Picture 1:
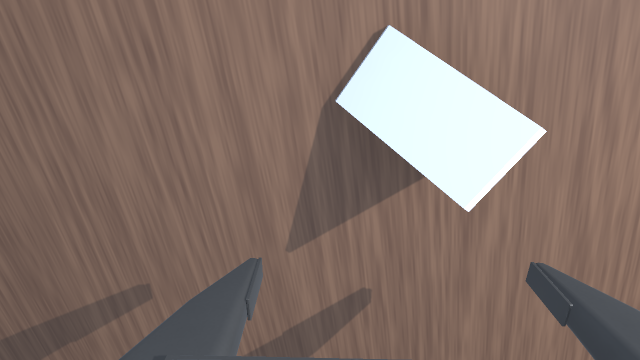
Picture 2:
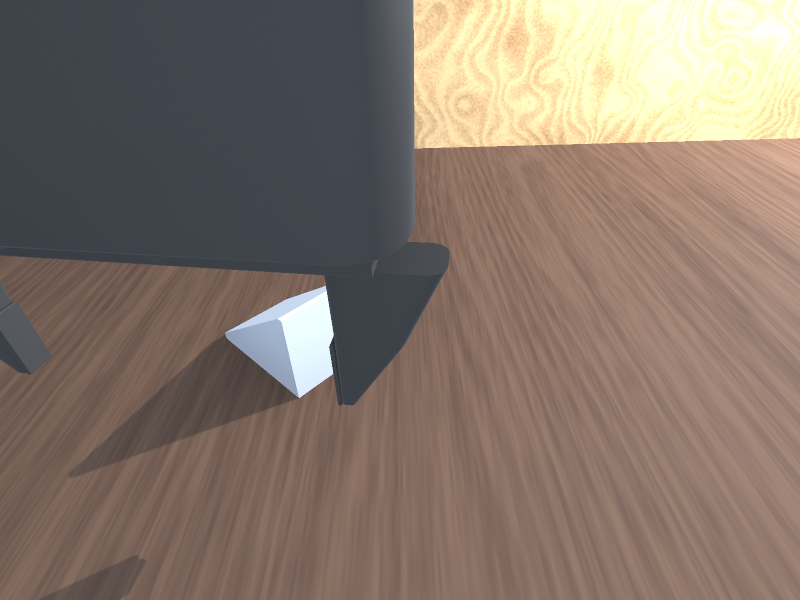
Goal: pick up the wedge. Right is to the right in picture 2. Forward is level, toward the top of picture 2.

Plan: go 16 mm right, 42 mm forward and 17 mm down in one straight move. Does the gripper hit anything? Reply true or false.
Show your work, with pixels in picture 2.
Path of the gripper's tip: [185, 379] to [284, 327]
Height above the table: 31 mm to 14 mm
Nothing is in the way.
Answer: false
